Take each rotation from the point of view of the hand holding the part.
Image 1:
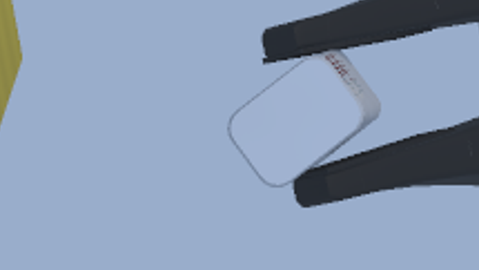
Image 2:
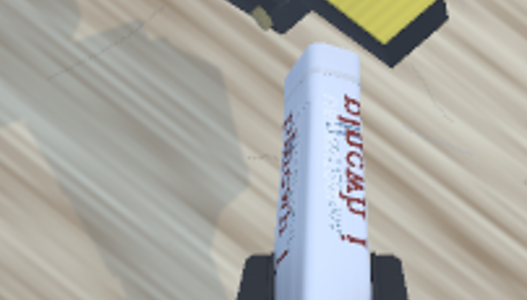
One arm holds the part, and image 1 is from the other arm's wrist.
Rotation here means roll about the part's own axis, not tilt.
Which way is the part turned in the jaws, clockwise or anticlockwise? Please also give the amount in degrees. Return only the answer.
Clockwise, 25°
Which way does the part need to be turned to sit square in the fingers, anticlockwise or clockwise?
Anticlockwise
